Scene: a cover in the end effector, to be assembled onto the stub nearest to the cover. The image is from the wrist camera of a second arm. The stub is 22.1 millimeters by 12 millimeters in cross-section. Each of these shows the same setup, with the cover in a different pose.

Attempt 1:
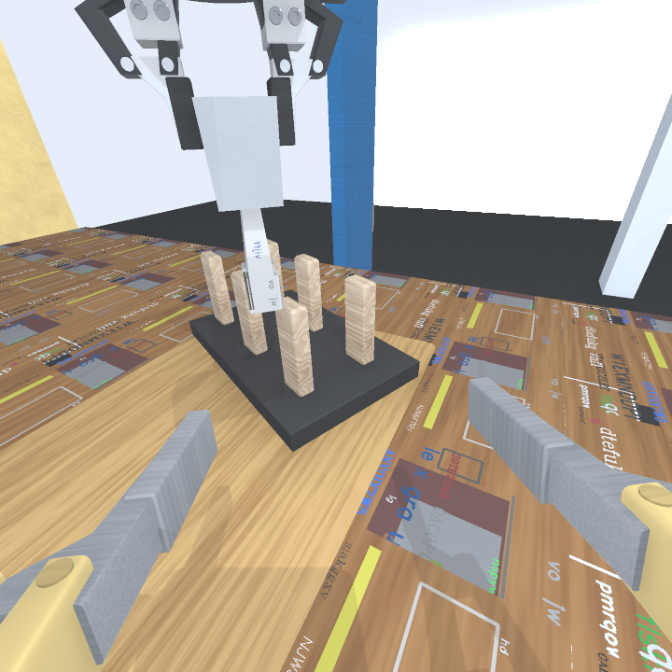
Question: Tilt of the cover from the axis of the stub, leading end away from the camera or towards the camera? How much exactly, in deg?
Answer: 0°

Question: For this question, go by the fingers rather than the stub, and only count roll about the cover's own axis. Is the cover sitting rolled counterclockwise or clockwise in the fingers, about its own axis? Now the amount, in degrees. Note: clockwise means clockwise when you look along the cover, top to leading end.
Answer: 0°

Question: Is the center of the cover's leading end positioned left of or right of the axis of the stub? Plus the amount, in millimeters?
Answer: 15.4 mm left

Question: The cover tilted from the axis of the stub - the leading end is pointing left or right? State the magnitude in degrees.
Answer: 0°
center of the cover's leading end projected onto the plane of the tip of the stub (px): (264, 302)
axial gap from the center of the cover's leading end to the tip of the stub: 0.1 mm

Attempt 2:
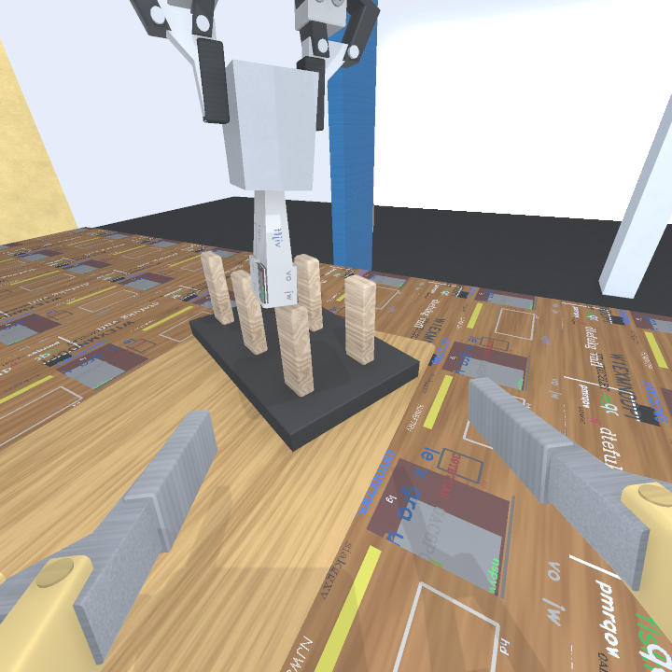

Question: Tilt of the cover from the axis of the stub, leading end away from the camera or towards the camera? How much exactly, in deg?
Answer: 3° towards

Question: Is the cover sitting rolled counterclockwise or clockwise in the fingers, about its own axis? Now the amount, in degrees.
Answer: 0°

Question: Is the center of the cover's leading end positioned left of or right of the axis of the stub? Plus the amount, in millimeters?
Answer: 9.0 mm left

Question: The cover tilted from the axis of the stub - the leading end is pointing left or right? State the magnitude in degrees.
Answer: 5° left
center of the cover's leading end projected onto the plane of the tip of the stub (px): (275, 310)
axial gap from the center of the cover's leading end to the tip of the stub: 8.6 mm

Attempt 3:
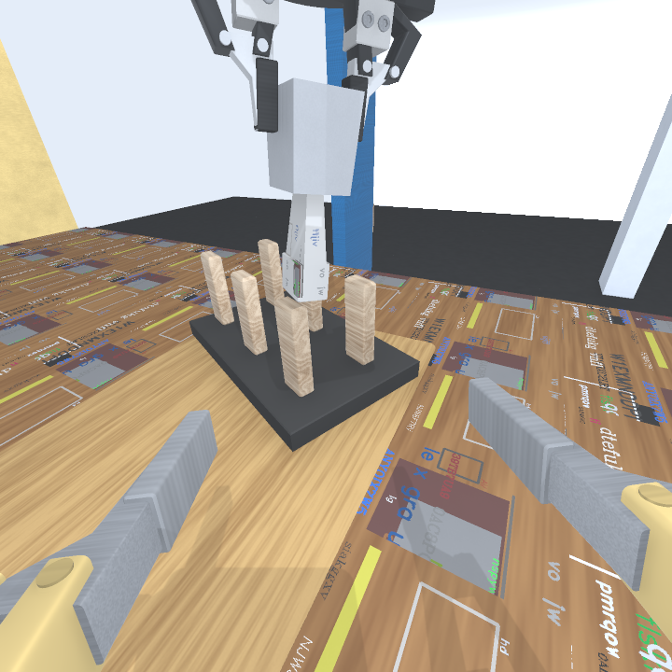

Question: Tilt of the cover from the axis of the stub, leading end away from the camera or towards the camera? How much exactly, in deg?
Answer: 3° towards

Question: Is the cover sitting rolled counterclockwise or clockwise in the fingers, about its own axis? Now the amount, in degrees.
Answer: 6° counterclockwise

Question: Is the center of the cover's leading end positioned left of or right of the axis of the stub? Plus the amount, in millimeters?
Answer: 9.2 mm right

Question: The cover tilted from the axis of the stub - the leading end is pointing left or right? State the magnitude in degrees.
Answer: 7° left
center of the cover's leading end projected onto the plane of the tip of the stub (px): (304, 299)
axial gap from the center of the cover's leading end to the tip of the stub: 4.3 mm

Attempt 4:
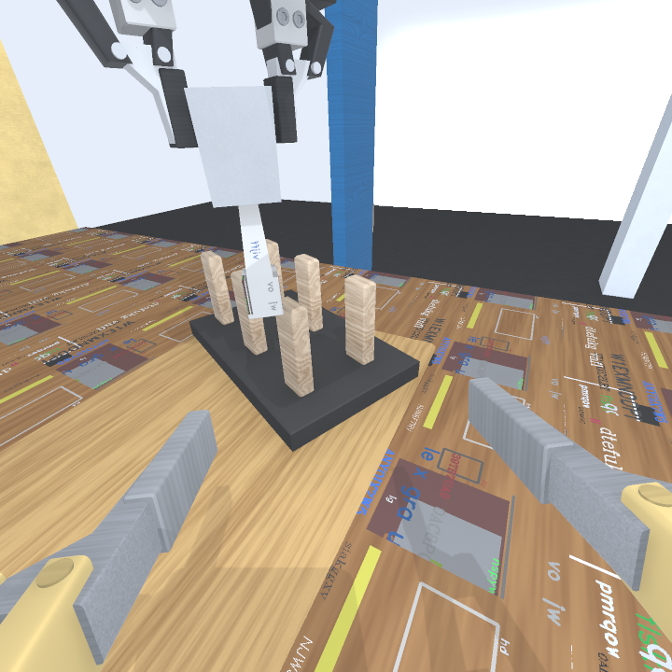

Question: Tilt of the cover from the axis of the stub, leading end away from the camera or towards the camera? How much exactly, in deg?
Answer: 5° towards

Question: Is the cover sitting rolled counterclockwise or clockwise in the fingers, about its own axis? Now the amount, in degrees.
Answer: 24° clockwise

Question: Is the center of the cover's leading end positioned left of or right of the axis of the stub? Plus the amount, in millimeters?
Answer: 14.8 mm left

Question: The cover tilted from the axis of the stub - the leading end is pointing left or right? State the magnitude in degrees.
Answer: 1° right
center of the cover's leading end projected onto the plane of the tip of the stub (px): (265, 310)
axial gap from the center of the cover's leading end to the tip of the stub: 1.6 mm

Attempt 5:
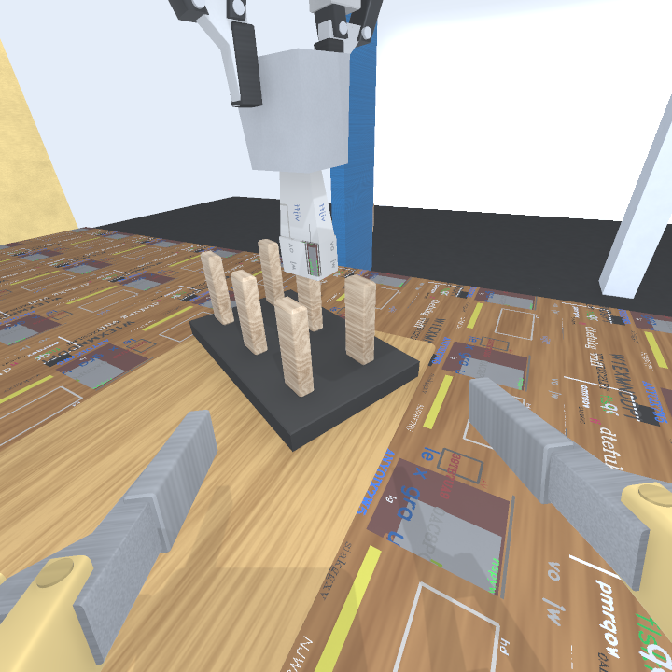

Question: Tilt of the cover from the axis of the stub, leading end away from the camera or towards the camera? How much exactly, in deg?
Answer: 3° away

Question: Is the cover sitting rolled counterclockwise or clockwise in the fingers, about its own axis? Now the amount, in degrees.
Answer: 14° counterclockwise

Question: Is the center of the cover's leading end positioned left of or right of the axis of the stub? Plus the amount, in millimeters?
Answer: 14.5 mm right

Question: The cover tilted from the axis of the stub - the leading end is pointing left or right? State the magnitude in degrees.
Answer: 2° right
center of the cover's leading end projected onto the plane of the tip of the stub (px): (312, 294)
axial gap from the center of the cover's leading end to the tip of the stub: 15.7 mm

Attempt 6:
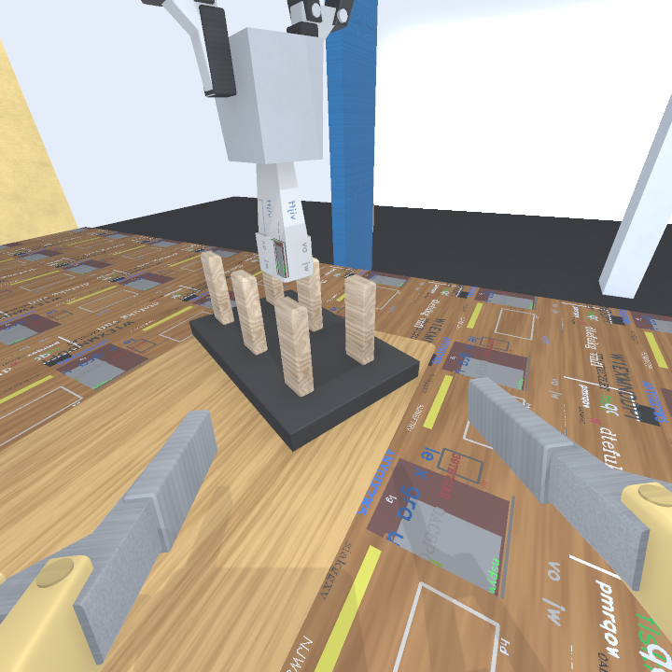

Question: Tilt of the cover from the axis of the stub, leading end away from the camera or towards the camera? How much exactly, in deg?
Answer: 0°

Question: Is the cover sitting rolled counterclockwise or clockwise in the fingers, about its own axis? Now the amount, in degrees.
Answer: 0°

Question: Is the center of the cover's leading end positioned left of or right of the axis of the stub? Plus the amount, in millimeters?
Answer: 0.0 mm

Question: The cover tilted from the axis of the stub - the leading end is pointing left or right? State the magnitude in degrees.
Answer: 0°
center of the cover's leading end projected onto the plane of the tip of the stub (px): (289, 302)
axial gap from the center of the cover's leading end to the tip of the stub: 19.5 mm

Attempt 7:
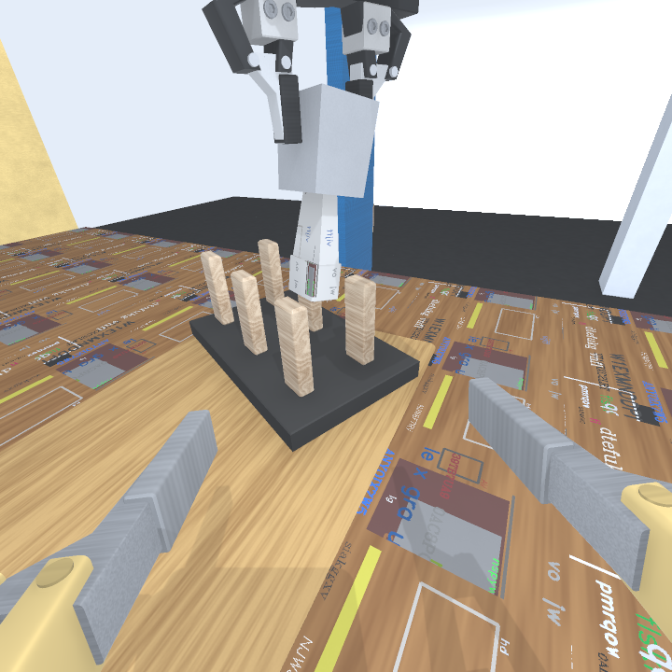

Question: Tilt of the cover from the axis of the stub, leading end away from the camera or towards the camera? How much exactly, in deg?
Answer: 7° towards

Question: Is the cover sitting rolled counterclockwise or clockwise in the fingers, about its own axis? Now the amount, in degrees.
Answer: 1° clockwise

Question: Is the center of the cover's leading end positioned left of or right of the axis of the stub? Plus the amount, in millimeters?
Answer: 14.4 mm right

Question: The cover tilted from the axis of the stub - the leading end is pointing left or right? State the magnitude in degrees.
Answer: 8° left
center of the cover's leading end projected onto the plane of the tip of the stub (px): (312, 297)
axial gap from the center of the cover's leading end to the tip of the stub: 2.4 mm

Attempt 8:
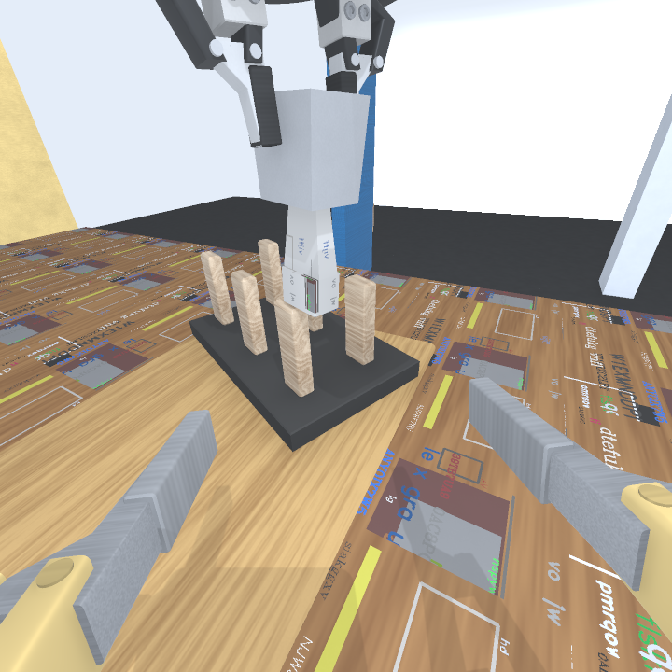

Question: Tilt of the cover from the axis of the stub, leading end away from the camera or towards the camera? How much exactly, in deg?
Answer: 1° away

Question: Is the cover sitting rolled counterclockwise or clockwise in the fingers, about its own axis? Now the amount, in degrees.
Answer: 6° counterclockwise

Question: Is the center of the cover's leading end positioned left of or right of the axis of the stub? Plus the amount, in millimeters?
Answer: 12.3 mm right

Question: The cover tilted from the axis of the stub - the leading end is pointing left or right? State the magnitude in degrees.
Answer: 3° left
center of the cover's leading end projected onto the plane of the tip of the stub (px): (310, 305)
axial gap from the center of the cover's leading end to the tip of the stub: 1.1 mm
